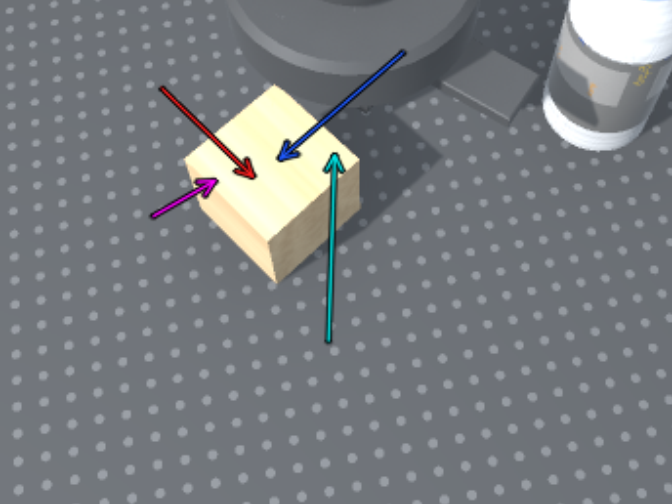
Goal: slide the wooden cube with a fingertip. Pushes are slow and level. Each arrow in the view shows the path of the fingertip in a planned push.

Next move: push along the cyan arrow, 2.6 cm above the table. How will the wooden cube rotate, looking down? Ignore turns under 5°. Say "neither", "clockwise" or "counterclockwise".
counterclockwise

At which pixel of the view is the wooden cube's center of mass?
(276, 185)

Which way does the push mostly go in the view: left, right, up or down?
up

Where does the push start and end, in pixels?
From (328, 341) to (334, 155)
